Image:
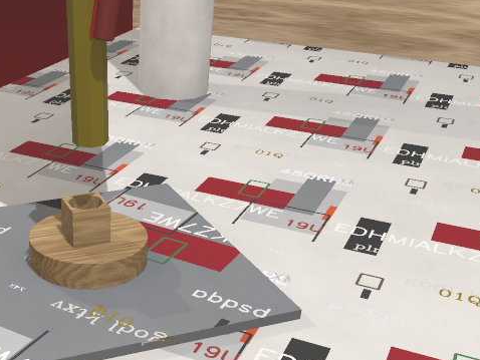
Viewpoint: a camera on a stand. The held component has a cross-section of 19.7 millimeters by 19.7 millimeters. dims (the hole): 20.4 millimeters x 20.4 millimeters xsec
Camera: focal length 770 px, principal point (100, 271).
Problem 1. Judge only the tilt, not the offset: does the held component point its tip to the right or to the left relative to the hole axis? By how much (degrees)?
1.4° right
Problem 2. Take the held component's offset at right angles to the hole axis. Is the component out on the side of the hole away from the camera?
Yes
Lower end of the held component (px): (90, 141)
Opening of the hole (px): (85, 202)
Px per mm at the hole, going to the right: 1.6
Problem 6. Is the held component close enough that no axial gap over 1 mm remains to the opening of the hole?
No
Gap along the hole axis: 37.5 mm
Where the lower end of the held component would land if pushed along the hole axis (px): (90, 200)
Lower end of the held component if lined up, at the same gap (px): (85, 143)
